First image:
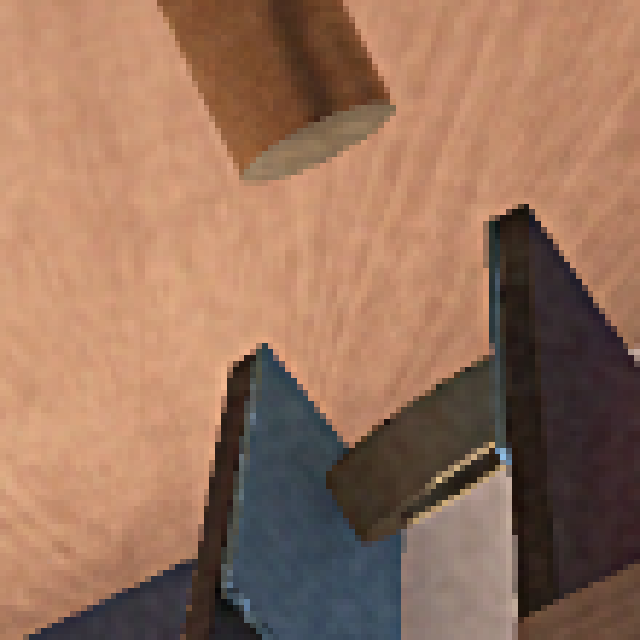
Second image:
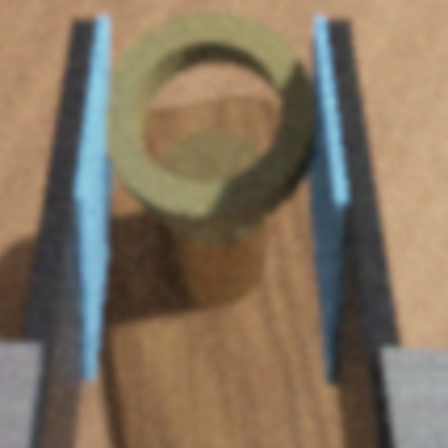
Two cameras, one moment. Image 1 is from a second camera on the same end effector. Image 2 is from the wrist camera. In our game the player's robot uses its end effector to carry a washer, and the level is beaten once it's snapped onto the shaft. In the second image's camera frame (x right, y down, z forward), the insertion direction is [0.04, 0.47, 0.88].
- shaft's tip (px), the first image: (318, 143)
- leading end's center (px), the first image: (437, 408)
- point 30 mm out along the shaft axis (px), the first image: (457, 428)
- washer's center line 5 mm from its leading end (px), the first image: (466, 455)
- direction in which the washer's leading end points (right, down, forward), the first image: [-0.53, -0.81, 0.26]
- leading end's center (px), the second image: (213, 130)
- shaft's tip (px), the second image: (213, 186)
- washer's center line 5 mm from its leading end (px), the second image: (208, 115)
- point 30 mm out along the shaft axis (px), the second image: (213, 100)
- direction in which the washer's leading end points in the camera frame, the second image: [0.17, 0.45, 0.88]
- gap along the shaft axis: 27.8 mm
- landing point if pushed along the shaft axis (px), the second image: (213, 207)
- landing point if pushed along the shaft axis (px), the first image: (307, 141)
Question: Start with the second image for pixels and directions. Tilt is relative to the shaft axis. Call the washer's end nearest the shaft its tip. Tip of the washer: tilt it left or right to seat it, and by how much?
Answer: Left by 7°
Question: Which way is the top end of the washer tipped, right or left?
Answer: It's tipped left.
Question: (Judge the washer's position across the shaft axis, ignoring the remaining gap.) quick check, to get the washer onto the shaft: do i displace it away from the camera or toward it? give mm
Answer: away from the camera, 2.9 mm
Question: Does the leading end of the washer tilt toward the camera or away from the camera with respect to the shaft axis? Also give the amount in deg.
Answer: away, 1 degree
